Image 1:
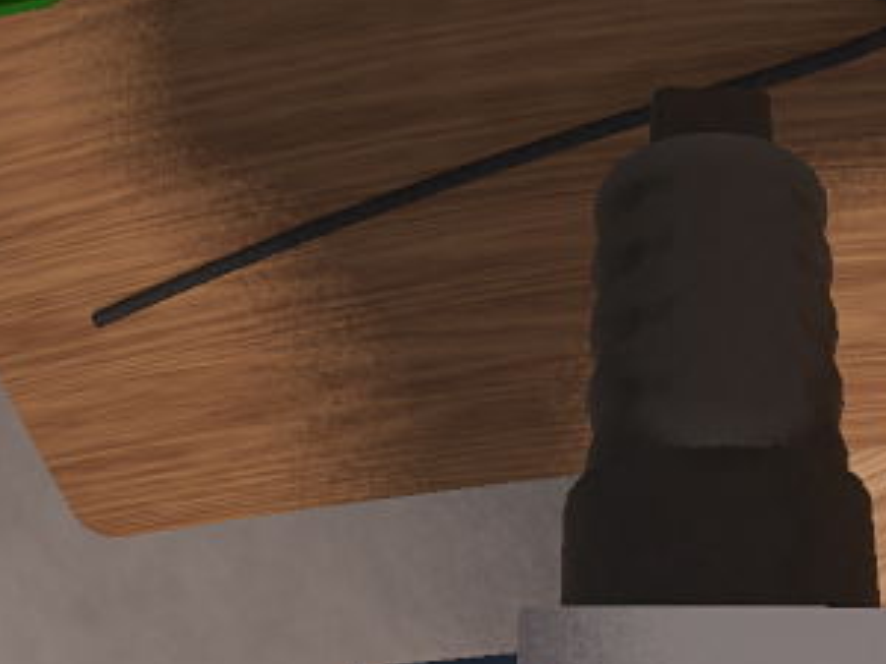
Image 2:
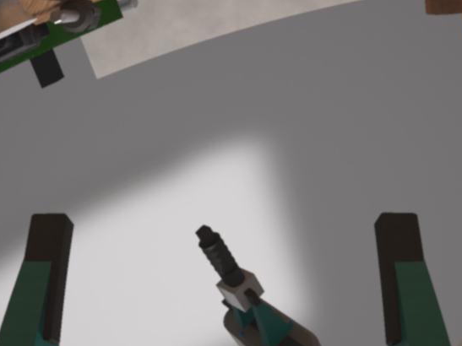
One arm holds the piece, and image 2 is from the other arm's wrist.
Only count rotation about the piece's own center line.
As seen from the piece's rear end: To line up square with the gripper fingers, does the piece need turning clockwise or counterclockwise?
Counterclockwise
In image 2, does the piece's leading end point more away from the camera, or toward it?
Toward
